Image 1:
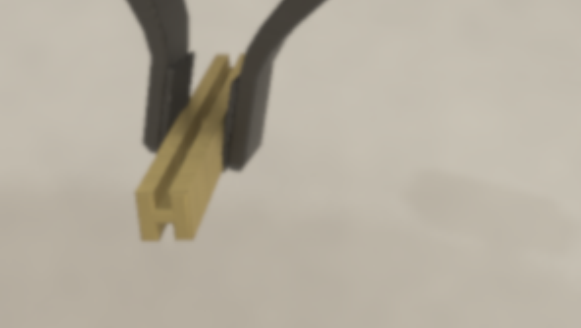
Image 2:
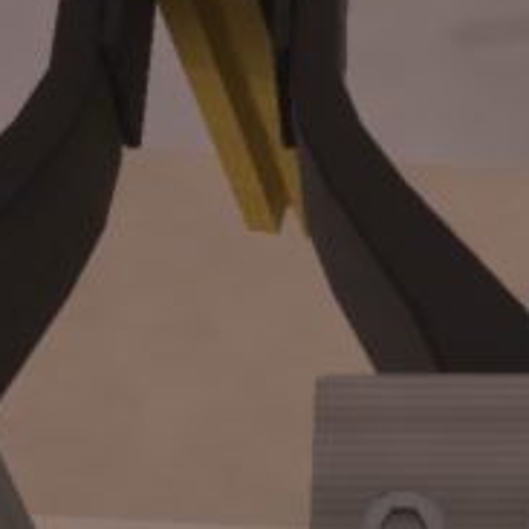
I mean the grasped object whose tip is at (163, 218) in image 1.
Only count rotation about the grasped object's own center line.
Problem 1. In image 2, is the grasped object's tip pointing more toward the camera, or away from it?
away

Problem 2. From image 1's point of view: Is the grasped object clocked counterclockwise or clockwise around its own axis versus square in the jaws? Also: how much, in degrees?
counterclockwise, 12 degrees

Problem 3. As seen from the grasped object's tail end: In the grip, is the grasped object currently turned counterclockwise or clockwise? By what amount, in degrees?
clockwise, 12 degrees

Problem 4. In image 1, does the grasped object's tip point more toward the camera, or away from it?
toward

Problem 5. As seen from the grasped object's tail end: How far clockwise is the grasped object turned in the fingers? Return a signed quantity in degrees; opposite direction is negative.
12
